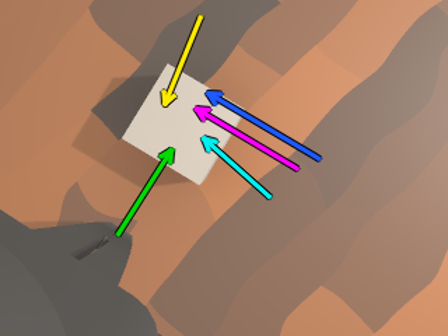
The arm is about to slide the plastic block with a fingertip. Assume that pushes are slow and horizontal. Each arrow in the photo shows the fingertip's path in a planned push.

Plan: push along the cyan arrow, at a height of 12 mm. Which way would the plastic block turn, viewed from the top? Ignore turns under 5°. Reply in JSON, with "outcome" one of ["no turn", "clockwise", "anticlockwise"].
{"outcome": "no turn"}
